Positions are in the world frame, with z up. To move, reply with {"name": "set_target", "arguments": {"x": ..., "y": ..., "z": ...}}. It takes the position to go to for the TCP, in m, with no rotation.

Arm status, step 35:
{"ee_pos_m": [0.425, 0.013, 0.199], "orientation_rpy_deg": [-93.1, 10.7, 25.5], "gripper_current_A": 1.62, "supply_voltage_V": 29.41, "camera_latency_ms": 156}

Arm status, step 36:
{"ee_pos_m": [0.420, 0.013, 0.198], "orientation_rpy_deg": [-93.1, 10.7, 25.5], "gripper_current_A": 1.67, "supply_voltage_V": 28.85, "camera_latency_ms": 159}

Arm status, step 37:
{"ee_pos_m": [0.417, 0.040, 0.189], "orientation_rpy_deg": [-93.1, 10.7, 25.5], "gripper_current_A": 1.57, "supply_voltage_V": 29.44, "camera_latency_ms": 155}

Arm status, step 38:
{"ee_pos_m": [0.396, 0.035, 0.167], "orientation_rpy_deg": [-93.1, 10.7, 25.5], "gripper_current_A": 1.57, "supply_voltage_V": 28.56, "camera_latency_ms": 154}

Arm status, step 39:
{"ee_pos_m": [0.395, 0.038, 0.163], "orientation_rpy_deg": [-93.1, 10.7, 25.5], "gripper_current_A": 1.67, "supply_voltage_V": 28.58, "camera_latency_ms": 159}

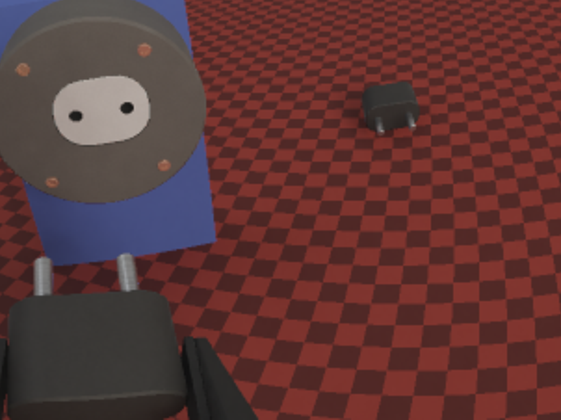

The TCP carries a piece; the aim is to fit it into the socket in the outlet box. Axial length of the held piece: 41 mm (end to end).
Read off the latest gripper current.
1.67 A
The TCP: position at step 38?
[0.396, 0.035, 0.167]
